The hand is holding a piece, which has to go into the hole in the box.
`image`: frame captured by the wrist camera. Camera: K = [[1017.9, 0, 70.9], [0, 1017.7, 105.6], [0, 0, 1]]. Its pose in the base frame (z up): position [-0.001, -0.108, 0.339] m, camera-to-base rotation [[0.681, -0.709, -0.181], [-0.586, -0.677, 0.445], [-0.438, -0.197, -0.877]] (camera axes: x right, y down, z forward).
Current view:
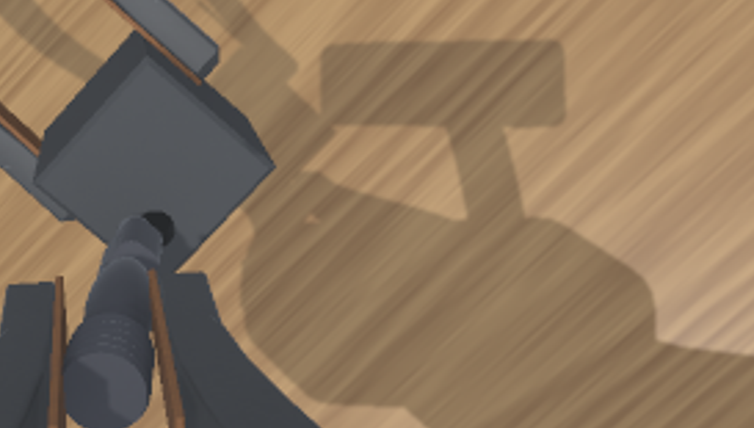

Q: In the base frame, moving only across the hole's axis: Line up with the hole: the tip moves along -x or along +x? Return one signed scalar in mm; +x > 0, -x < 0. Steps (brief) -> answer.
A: Move right ≈ 3.6 mm, along [0.77, -0.53, -0.36]
Move to the far side ≈ 0.1 mm, along [-0.64, -0.63, -0.43]
x: 3.6 × 0.77 + 0.1 × -0.64 = 2.7 mm
=> 2.7
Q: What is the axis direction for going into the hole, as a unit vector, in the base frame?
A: [0.00, 0.56, -0.83]
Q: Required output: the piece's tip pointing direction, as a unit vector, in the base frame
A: [0.06, 0.50, -0.86]
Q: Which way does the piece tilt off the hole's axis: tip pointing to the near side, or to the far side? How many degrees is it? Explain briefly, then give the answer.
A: If it were straight, the piece would be seen about 20° from end-on
It's seen about 20° from end-on
Its back end leans 20 - 20 = 0°
=> 0°
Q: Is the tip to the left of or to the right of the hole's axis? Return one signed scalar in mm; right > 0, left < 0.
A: -3.6
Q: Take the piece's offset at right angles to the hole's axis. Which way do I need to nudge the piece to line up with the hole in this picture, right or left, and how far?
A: Right, 3.6 mm
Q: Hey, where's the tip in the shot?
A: (135, 233)
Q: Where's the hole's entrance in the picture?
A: (155, 229)
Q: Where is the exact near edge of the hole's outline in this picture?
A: (153, 210)
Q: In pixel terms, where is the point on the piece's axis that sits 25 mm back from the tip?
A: (124, 286)
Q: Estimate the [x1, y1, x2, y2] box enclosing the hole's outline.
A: [135, 210, 175, 248]
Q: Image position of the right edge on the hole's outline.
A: (175, 227)
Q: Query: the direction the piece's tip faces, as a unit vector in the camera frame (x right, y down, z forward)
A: [0.13, -0.21, 0.97]
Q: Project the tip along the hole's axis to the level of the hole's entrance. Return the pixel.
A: (135, 231)
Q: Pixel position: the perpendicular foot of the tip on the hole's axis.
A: (155, 232)
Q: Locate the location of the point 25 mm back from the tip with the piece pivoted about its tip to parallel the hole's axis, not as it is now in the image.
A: (140, 288)
